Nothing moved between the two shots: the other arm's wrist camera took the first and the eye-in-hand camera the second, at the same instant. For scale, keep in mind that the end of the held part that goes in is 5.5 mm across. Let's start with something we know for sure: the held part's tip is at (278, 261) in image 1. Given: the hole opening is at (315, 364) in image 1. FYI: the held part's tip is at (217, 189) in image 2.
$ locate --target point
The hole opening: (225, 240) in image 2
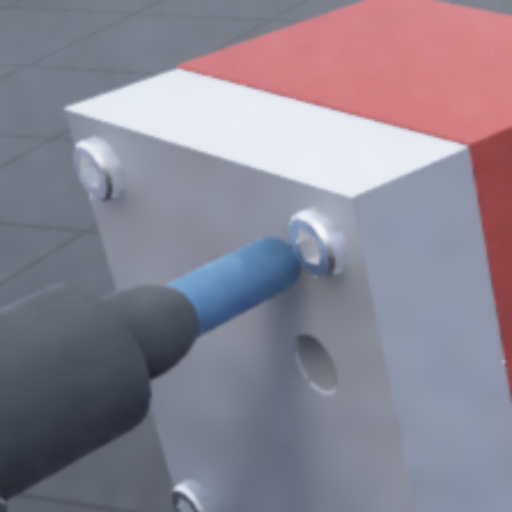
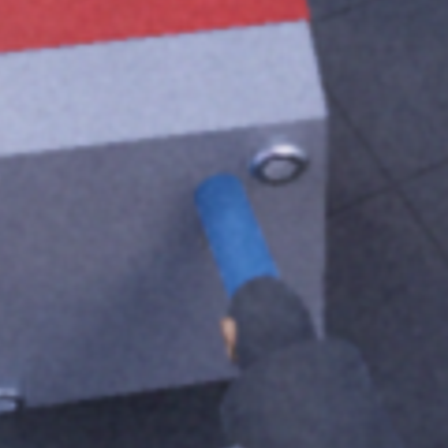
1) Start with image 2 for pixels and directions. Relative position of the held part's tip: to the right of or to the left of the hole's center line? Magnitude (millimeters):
0 mm
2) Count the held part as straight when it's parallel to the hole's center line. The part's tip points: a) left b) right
a
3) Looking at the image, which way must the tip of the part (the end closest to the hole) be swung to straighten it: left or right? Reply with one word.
right
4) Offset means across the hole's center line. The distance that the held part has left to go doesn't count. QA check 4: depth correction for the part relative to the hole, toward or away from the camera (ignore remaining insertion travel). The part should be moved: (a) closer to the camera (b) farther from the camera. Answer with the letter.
b
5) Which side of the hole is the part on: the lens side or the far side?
the lens side
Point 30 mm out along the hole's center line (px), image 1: (51, 496)
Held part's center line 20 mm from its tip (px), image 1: (125, 340)
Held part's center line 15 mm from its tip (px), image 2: (260, 303)
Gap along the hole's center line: 1 mm
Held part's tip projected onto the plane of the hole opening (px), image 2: (216, 180)
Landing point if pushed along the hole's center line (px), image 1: (288, 257)
